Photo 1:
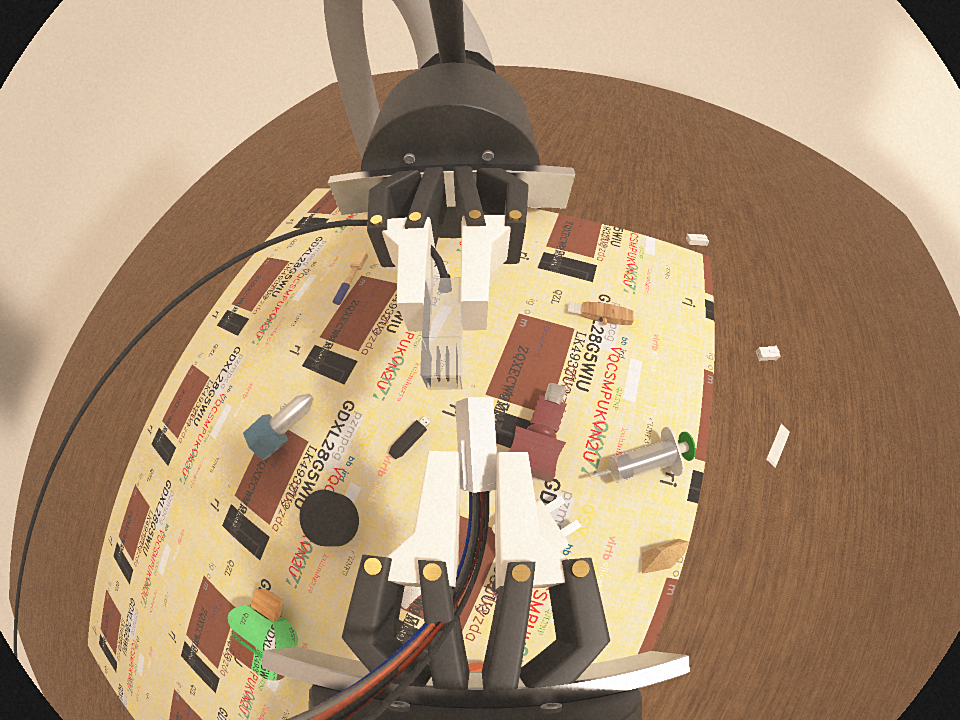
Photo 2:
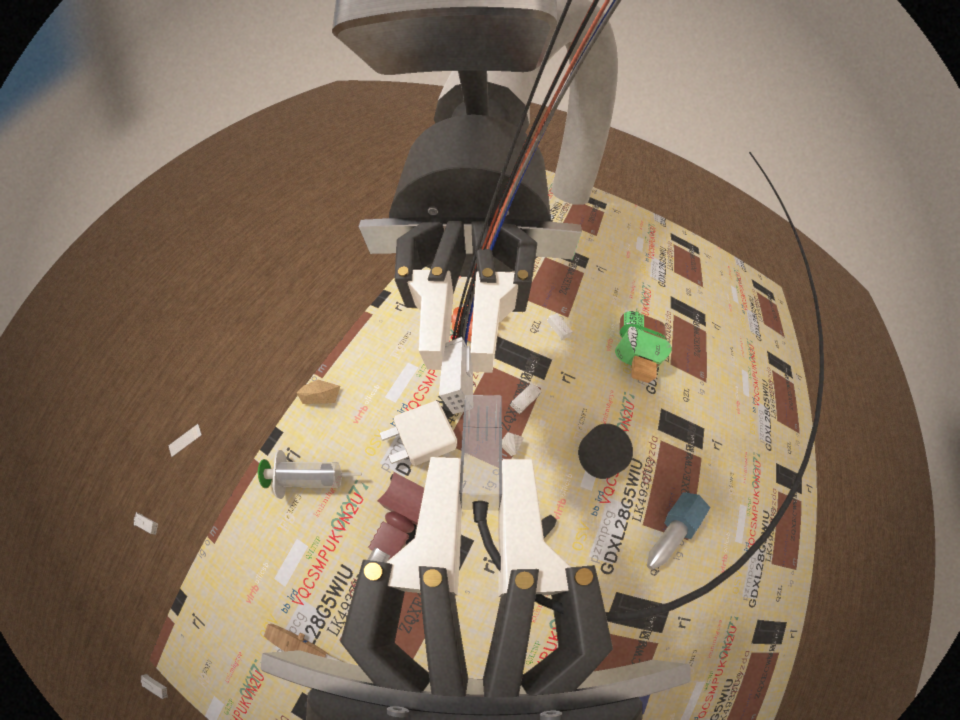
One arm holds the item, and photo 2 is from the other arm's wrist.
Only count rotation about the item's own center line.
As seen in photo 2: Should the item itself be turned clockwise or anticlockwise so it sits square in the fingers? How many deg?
clockwise, 23 deg

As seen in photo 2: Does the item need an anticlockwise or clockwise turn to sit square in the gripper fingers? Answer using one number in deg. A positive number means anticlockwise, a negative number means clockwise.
-23

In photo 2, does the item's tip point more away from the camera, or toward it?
toward
